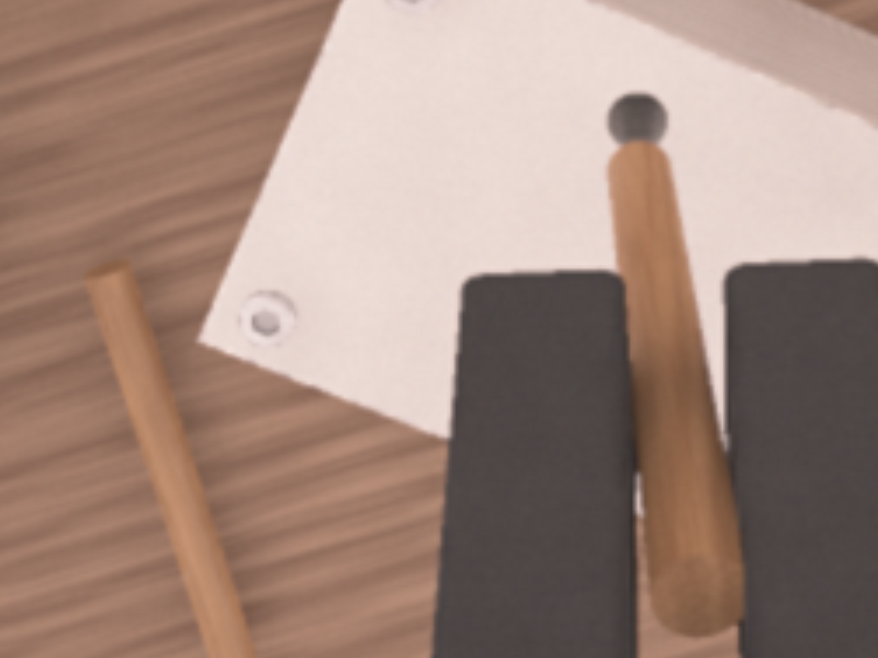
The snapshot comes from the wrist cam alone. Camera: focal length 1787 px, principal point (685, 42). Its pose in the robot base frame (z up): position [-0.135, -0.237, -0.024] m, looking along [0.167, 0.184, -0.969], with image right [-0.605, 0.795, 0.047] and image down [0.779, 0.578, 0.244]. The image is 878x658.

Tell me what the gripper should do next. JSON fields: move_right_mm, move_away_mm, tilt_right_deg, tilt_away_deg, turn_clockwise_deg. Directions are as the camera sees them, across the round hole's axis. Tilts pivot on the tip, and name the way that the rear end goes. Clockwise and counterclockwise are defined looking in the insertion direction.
{"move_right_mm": 0.2, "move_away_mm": 1.5, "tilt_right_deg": -2, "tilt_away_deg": -6, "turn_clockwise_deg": 0}

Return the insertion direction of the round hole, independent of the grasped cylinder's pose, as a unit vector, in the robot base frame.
[0.00, 0.00, -1.00]

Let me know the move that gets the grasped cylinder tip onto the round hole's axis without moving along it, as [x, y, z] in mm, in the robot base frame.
[1.0, 1.1, 0.0]
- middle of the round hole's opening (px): (637, 121)
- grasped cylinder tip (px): (639, 170)
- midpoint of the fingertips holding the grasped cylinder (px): (677, 357)
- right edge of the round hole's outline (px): (668, 119)
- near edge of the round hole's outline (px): (635, 91)
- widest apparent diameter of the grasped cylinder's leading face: 65 px
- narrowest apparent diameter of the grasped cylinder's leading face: 59 px
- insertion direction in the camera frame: [-0.05, -0.24, 0.97]
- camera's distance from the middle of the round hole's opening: 17.7 cm
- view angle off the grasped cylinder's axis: 24.0°
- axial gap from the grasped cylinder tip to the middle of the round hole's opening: 0.0199 m
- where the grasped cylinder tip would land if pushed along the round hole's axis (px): (635, 107)
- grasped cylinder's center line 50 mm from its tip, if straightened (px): (657, 429)
